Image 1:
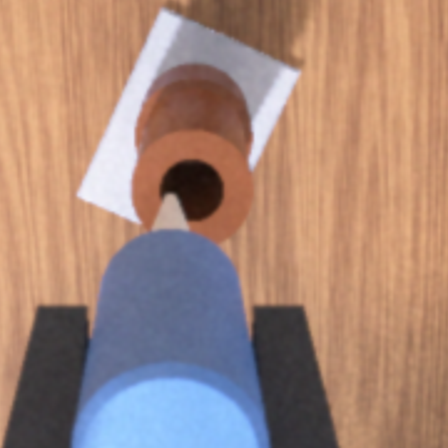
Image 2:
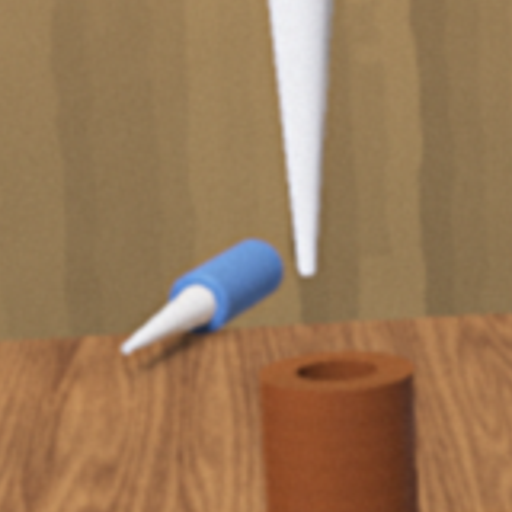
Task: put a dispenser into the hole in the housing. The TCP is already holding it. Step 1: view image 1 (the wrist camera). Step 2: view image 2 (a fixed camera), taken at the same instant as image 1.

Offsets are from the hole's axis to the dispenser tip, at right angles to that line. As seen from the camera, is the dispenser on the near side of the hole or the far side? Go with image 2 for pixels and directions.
far
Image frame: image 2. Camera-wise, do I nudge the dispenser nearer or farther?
nearer
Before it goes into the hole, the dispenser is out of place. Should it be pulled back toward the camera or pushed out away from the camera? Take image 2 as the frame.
Pulled back
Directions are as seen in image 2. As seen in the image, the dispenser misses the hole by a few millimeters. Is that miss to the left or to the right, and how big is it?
To the left, 3 mm
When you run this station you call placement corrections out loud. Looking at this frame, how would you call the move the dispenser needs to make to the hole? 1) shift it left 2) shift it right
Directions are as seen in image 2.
2
